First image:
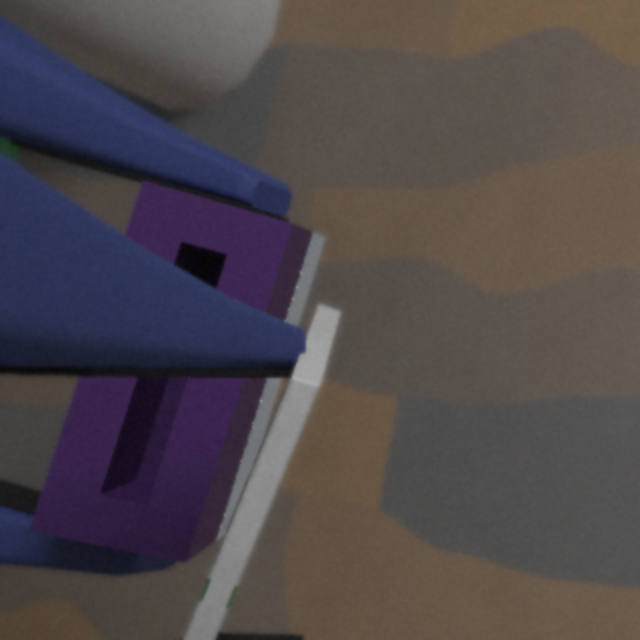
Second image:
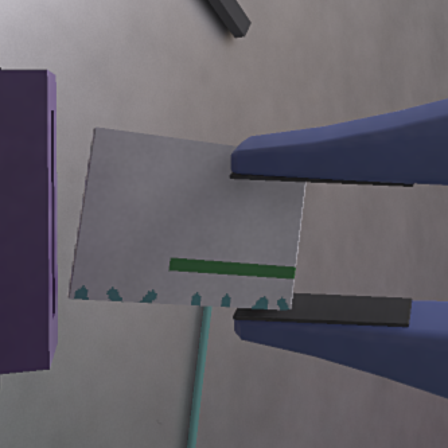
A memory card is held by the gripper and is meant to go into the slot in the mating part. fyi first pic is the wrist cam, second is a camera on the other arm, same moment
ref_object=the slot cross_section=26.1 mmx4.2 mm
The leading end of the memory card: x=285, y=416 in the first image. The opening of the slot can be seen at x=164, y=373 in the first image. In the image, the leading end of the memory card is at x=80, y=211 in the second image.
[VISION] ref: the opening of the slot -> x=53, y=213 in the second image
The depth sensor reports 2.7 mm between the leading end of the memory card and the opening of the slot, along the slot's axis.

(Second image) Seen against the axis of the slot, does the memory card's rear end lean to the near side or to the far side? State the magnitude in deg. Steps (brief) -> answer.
If it were straight, the memory card would be seen about 87° from end-on
It's seen about 95° from end-on
Its rear end leans 95 - 87 = 8° to the far side, so its leading end points to the near side
So: 8° to the far side

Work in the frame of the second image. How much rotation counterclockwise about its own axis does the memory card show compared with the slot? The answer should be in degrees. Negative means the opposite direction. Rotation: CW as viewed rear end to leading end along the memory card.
-5

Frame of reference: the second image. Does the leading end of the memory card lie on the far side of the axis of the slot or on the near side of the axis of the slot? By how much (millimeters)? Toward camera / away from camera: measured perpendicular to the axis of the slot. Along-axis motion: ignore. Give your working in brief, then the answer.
The second image: leading end at x=80, y=211, slot at x=53, y=213
The first image: leading end at x=285, y=416, slot at x=164, y=373
Let g be the gap along the axis, d the offset away from the second image's camera, and s the offset downward in the second image
s ≈ -0.1 mm
In the second image it looks 3.6 mm out along the axis: 1.0 g + 0.07 d = 3.6
In the first image it looks -9.4 mm out along the axis: 0.23 g - 0.83 d + 0.51 s = -9.4
Solving: g = 2.8 mm, d = 12.0 mm
So: 12.0 mm to the far side

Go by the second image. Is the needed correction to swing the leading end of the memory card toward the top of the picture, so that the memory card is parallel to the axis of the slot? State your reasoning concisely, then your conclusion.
Leading end at x=80, y=211
30 mm back along its center line: x=286, y=230
If it were straight, that would be at x=293, y=202
The difference has a component of 28.6 px toward the bottom of the picture
At about 6.51 px/mm, that's 28.6 / 6.51 = 4.4 mm
Its rear end leans asin(4.4 / 30) = 8° that way, so its leading end points toward the top of the picture
So: No

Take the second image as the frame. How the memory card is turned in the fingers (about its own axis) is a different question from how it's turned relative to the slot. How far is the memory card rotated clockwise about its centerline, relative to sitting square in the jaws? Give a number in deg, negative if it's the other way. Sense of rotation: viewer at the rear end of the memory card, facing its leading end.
19

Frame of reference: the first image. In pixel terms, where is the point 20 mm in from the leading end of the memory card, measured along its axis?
x=264, y=475

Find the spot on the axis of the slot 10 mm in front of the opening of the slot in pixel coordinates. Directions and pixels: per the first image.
x=135, y=377

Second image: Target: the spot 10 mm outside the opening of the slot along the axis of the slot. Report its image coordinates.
x=136, y=209

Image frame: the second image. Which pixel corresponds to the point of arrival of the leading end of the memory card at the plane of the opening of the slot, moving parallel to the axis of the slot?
x=59, y=212

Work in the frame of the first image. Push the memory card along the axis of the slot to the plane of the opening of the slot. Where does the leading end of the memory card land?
x=289, y=414

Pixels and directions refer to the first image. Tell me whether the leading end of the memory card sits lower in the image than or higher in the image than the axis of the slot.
Lower

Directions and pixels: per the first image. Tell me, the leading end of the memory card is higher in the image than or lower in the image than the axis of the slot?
Lower

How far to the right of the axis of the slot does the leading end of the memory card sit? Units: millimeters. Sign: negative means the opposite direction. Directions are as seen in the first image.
11.1

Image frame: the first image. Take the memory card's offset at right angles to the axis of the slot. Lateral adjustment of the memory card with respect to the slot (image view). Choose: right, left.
Left

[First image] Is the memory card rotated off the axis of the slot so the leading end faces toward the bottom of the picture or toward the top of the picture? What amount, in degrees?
11° up

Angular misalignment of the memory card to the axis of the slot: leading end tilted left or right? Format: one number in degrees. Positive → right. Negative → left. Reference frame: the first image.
-4

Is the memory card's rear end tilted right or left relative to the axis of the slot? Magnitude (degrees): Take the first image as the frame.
4° right
